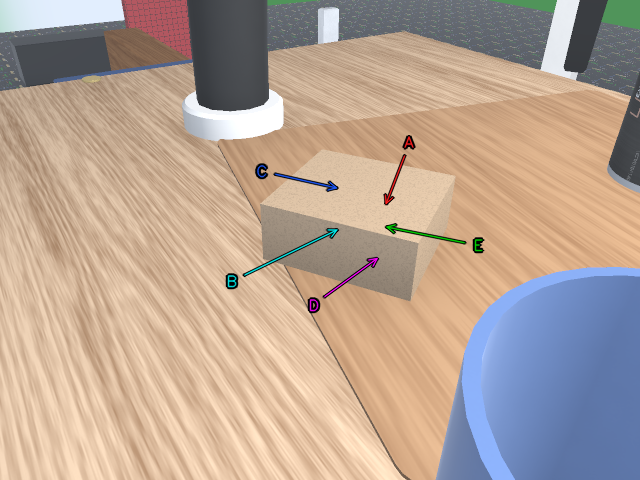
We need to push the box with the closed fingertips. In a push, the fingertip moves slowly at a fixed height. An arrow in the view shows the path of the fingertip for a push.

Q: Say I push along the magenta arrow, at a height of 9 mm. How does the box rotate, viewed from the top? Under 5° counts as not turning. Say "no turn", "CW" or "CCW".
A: CCW

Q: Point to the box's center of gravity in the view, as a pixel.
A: (361, 216)
